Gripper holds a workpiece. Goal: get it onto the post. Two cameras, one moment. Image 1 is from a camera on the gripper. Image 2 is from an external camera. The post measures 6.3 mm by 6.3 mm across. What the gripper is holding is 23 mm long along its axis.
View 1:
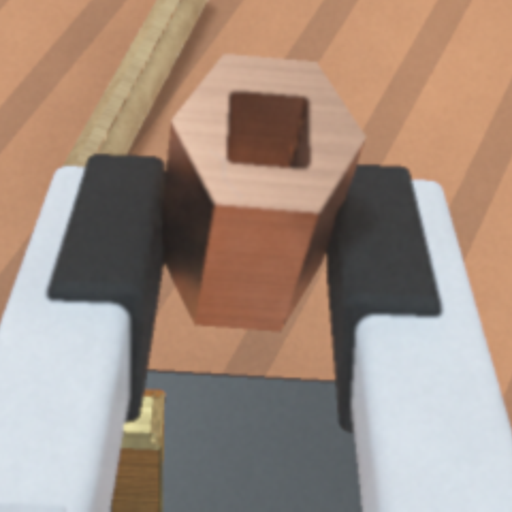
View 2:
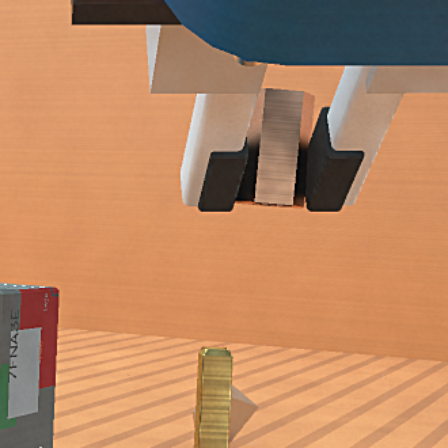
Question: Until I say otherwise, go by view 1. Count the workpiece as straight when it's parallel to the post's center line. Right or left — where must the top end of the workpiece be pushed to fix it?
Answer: It must be pushed to the left.
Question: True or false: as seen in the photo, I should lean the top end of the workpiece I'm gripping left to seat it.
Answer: True
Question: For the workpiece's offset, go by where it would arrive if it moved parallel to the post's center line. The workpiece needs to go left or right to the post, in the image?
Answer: Left
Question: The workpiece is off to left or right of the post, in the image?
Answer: Right
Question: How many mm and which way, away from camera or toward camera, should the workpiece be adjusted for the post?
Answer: 4.8 mm toward the camera.
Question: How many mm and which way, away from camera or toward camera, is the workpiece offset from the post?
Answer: 4.8 mm away from the camera.
